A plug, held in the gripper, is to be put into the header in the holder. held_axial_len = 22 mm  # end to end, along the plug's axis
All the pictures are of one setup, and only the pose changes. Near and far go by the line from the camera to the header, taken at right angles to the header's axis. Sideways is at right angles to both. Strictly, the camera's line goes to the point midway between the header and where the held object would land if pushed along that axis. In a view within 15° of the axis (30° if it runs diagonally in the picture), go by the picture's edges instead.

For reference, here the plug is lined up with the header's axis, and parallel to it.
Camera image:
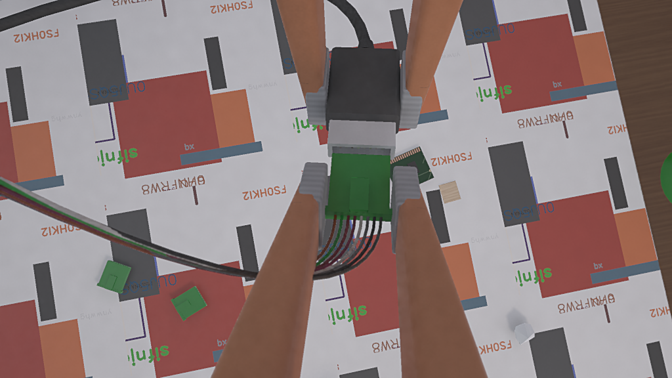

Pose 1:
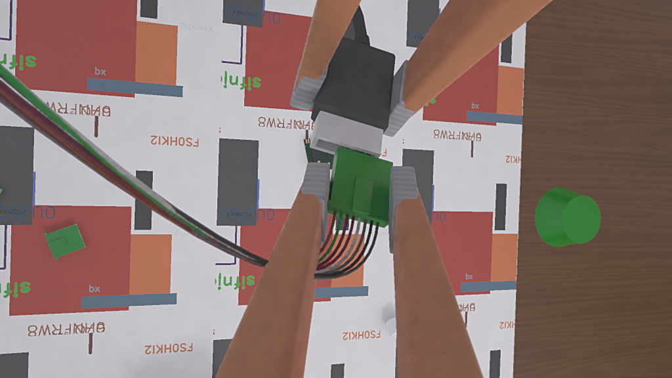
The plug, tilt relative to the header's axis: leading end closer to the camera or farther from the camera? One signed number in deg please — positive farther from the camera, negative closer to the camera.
0.0
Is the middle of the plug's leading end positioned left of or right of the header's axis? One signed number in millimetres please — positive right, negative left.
6.4
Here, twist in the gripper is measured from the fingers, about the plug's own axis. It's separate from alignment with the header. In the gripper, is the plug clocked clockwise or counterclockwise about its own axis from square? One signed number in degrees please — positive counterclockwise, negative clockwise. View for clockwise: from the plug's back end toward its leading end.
-19.1
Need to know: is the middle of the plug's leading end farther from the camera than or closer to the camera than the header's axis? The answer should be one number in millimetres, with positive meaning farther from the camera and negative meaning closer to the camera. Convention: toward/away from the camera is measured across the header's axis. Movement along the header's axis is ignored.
1.9
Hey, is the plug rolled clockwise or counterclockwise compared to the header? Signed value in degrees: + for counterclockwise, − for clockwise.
-0.3
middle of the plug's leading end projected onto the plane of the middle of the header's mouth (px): (364, 156)

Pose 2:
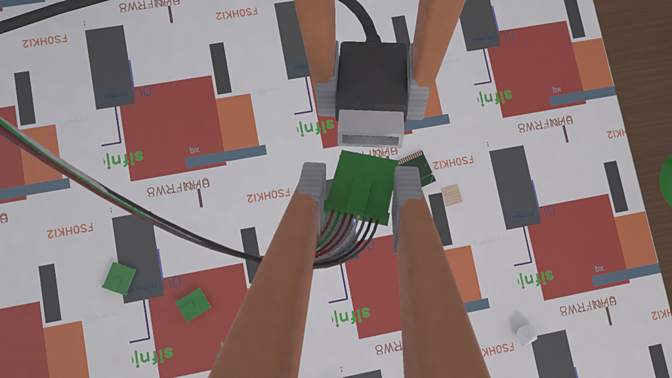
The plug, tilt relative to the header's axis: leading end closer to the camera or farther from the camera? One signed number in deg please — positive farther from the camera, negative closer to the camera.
-0.4
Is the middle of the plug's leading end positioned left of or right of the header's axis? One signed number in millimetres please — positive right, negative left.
0.1
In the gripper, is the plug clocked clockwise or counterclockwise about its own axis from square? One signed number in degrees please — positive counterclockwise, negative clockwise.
0.1
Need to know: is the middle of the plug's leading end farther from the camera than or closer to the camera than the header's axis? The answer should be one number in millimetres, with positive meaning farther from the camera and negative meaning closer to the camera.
-1.8
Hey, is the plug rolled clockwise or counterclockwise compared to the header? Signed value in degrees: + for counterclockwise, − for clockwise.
0.0
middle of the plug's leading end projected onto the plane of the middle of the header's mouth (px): (370, 136)

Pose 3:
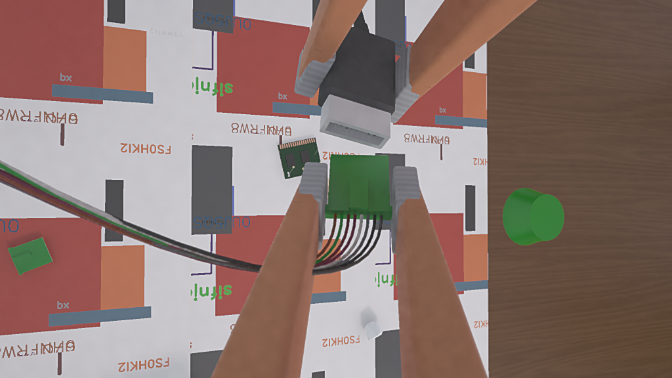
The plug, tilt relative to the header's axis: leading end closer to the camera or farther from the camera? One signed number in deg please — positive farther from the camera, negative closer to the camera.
3.4
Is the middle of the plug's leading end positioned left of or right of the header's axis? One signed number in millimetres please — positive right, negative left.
1.8
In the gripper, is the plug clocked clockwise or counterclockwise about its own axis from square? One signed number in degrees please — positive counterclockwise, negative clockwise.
0.0
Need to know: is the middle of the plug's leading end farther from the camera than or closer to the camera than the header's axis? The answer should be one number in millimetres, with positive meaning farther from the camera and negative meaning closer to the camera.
6.0
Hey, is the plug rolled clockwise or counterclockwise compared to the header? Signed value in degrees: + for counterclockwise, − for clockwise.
22.2
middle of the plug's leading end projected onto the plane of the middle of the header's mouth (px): (359, 145)

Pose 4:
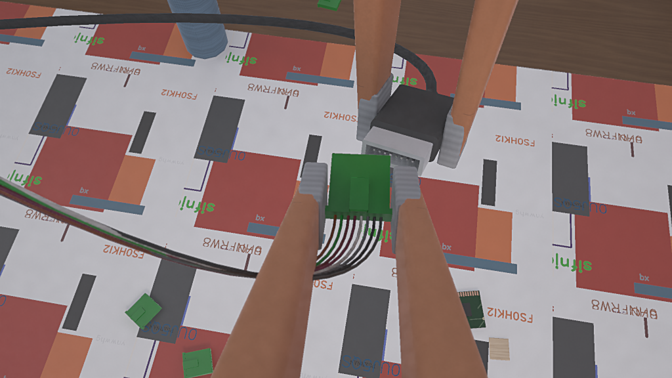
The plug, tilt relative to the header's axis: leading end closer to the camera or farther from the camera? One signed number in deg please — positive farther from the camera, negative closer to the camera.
-12.1
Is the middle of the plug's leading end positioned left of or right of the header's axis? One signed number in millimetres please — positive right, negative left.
-8.7
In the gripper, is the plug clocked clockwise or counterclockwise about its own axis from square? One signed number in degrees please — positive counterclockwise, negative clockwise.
0.0
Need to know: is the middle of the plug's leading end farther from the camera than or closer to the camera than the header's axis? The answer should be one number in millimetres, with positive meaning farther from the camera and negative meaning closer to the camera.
-0.1
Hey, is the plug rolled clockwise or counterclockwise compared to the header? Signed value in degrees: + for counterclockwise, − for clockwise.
0.0
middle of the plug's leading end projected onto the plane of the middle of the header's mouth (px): (370, 143)
